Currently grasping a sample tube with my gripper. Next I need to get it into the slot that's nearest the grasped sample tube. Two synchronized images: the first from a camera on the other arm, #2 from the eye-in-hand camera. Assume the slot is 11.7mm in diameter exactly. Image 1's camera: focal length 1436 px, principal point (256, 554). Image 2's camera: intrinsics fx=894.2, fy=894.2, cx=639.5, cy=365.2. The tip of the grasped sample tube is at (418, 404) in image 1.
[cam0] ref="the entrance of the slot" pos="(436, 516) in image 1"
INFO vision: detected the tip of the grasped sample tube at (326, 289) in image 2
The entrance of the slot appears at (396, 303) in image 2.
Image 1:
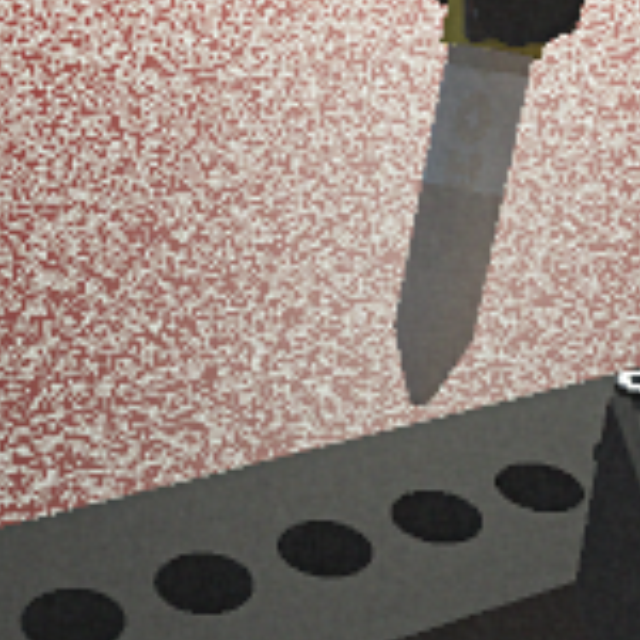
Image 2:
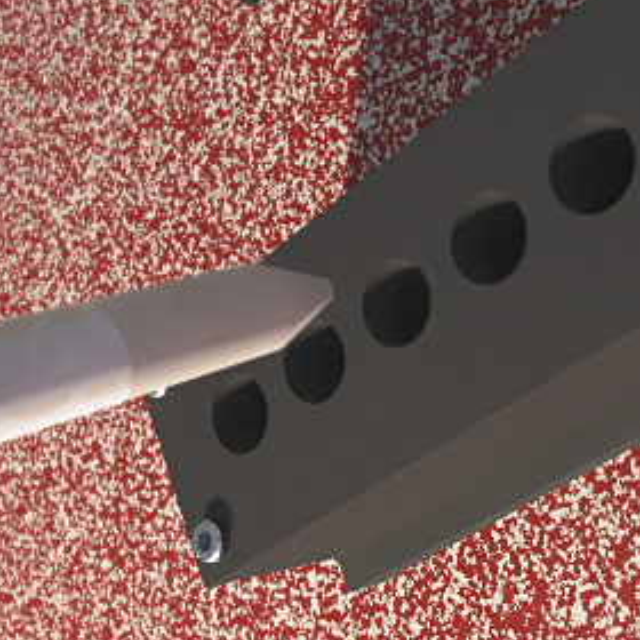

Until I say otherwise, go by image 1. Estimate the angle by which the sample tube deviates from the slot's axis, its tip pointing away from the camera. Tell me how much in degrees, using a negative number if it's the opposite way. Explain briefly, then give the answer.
If it were straight, the sample tube would be seen about 60° from end-on
It's seen about 79° from end-on
Its rear end leans 79 - 60 = 19° away from the camera, so its tip points towards the camera
Final answer: -19

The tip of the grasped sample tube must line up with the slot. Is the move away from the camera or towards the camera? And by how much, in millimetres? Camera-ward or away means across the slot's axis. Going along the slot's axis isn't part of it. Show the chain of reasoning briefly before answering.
Image 1: tip at (418, 404), slot at (436, 516)
Image 2: tip at (326, 289), slot at (396, 303)
Let g be the gap along the axis, d the offset away from image 1's camera, and s the offset to the right in image 1
s ≈ -4.4 mm
In image 1 it looks 12.8 mm out along the axis: 0.83 g + 0.56 d + 0.01 s = 12.8
In image 2 it looks -0.7 mm across the axis (down is positive): 1.0 d - 0.09 s = -0.7
Solving: g = 16.2 mm, d = -1.1 mm
Final answer: Away, 1.1 mm

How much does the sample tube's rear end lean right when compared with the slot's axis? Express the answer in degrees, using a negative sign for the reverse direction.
2

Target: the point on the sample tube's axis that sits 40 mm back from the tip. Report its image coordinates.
(490, 52)

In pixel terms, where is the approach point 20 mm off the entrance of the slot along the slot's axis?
(460, 378)

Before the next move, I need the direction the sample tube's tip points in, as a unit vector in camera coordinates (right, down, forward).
[-0.16, 0.94, 0.31]

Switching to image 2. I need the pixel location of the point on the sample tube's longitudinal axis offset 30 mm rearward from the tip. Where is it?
(44, 368)

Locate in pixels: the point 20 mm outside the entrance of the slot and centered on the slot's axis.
(271, 288)

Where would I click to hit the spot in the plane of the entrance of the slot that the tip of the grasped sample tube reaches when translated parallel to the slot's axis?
(423, 301)

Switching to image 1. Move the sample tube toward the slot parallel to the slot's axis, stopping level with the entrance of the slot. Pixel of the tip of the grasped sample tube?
(401, 515)
